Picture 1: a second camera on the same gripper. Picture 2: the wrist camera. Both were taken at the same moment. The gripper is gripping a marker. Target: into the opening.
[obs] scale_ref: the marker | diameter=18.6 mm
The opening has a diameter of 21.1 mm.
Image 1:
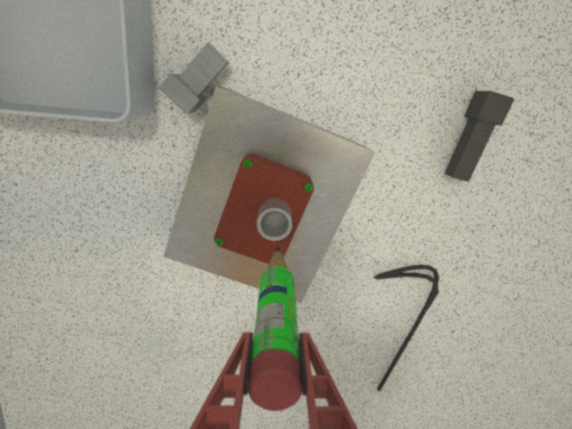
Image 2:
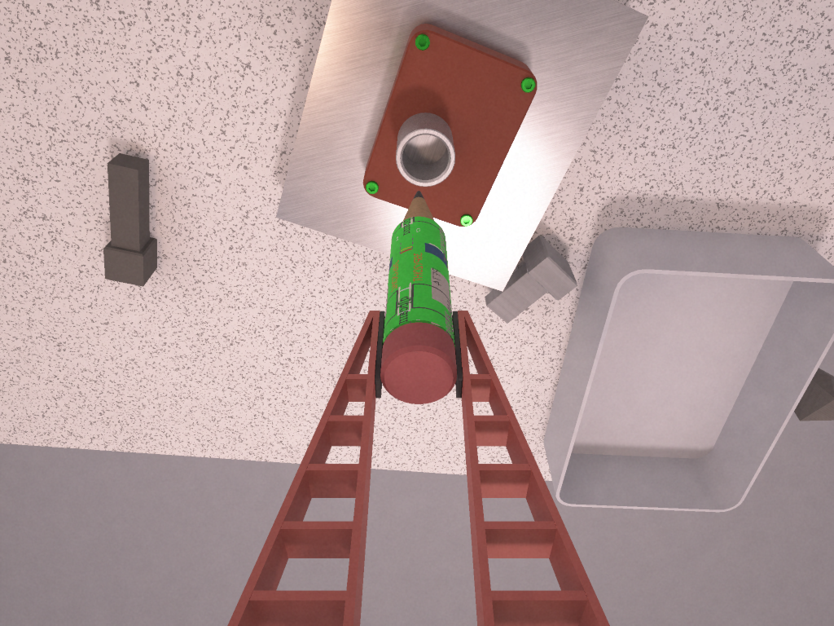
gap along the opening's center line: 39 mm
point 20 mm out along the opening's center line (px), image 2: (426, 175)
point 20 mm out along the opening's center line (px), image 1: (273, 235)
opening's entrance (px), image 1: (274, 224)
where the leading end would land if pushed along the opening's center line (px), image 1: (278, 224)
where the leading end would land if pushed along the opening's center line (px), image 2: (418, 158)
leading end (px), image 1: (278, 247)
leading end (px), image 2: (418, 193)
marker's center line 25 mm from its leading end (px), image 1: (277, 266)
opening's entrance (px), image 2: (425, 158)
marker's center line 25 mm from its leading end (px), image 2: (418, 220)
